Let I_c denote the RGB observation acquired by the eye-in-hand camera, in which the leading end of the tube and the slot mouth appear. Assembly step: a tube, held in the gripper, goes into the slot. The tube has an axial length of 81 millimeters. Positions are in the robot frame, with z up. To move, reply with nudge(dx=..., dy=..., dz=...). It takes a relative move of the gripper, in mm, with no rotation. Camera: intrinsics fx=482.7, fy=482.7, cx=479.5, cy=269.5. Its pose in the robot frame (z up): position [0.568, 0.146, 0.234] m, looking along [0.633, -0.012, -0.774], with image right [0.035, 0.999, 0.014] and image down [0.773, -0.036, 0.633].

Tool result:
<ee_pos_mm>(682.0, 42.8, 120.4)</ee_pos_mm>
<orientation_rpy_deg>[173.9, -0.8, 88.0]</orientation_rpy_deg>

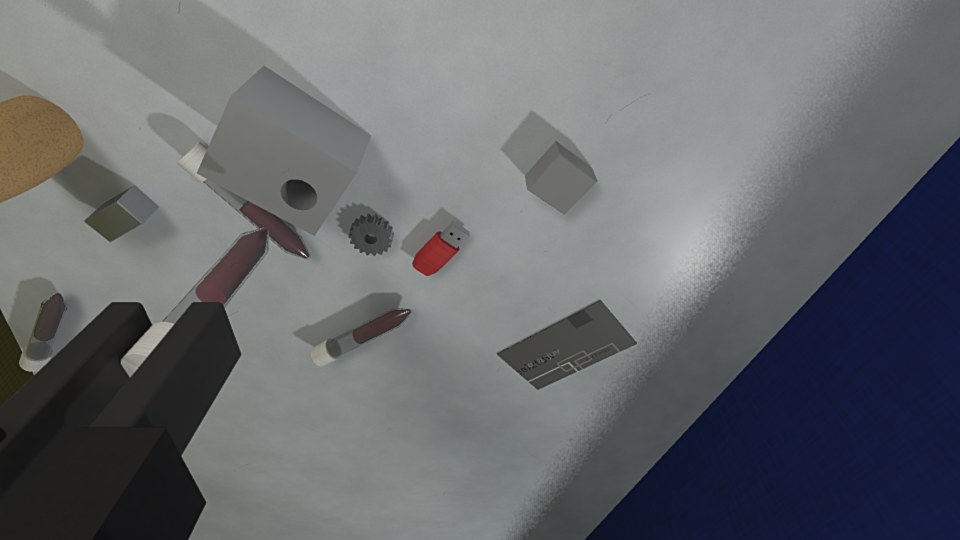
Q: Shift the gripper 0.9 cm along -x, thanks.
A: nudge(dx=-9.0, dy=0.0, dz=0.0)
